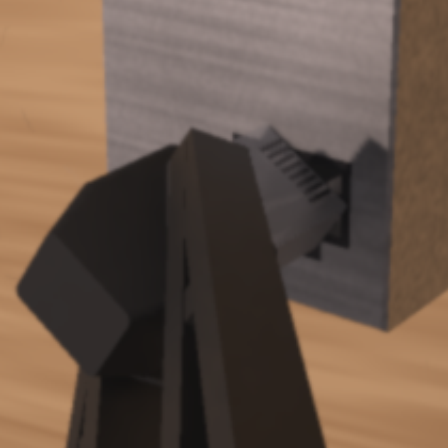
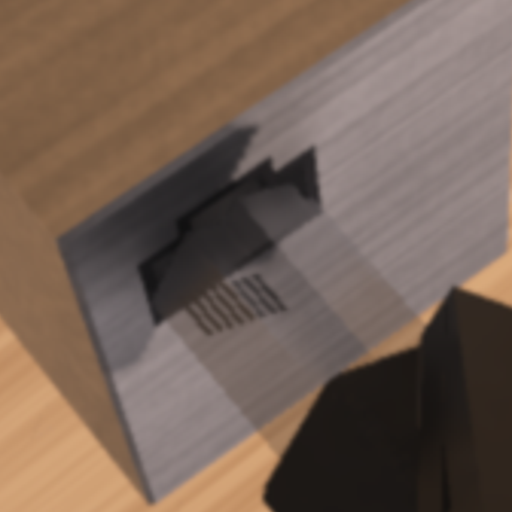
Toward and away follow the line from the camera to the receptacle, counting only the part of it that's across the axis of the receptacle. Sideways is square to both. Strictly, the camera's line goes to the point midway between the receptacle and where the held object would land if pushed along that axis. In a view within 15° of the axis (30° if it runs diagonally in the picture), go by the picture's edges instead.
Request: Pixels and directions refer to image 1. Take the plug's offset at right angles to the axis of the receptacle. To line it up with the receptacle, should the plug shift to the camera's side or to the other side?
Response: the other side
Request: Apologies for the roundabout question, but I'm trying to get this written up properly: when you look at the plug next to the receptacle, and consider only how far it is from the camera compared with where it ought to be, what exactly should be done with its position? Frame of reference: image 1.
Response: Move it farther from the camera
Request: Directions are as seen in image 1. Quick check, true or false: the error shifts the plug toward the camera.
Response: True
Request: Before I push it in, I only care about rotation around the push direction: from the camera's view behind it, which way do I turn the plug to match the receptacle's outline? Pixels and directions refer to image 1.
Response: Counterclockwise
